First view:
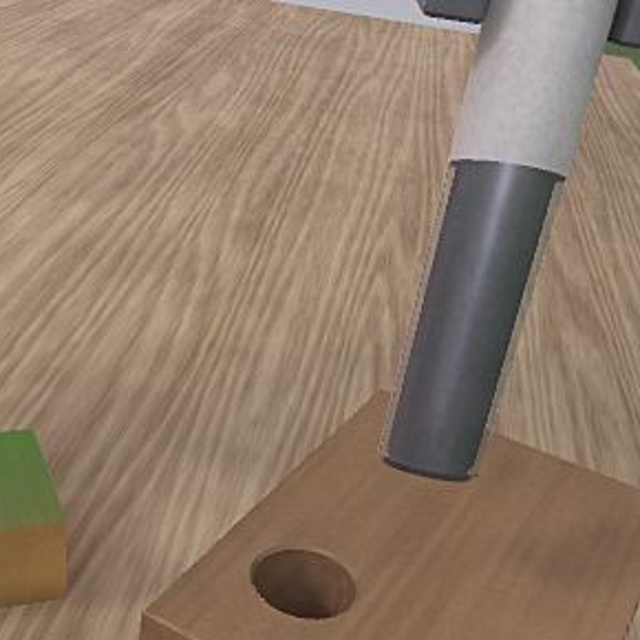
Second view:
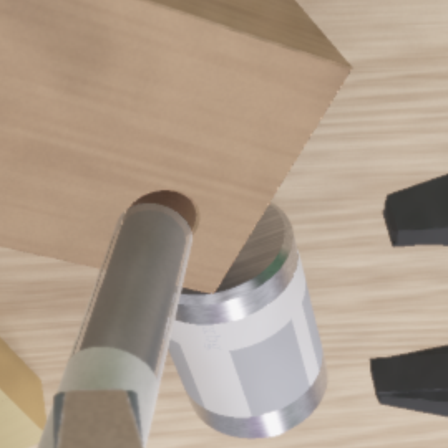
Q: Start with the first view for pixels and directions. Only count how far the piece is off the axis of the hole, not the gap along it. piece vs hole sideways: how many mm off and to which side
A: 12.1 mm, right
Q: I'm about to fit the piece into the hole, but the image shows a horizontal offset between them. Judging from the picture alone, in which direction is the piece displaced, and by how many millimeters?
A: Right, 12.1 mm.
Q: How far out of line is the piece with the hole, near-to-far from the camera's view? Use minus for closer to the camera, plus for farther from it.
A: +7.5 mm
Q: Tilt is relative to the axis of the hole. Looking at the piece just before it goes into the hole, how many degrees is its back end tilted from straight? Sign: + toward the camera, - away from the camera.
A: -21.5°
